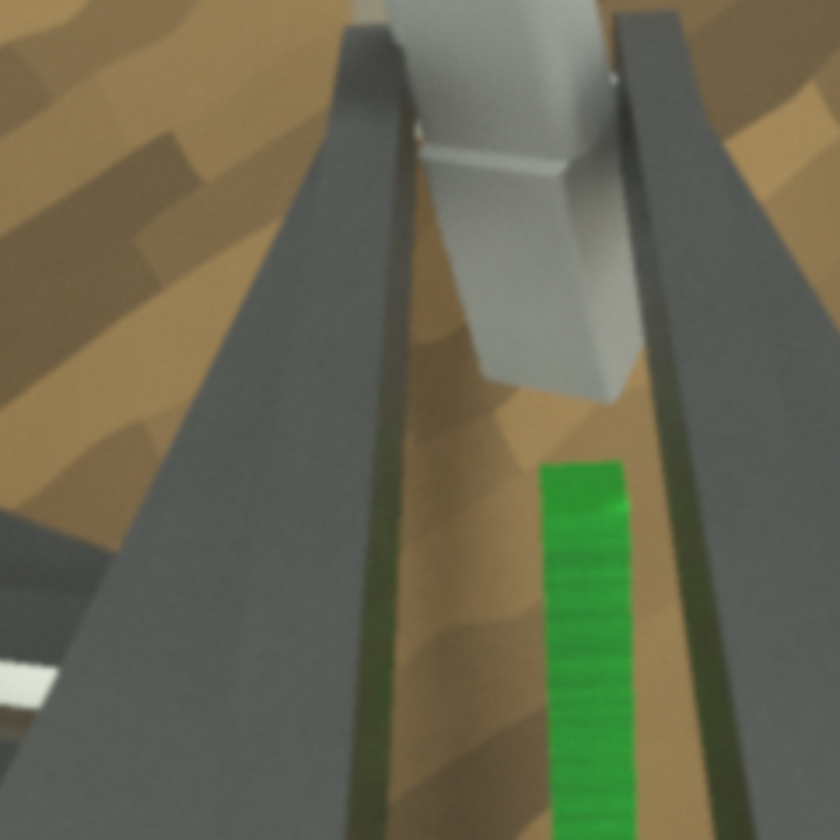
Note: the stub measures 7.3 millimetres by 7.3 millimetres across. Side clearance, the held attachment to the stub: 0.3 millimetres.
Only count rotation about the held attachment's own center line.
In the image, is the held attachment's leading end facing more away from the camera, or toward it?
away
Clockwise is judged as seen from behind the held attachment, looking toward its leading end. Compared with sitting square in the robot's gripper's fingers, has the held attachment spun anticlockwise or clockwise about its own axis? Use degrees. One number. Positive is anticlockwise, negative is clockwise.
-25.8
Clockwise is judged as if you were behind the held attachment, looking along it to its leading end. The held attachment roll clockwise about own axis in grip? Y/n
yes
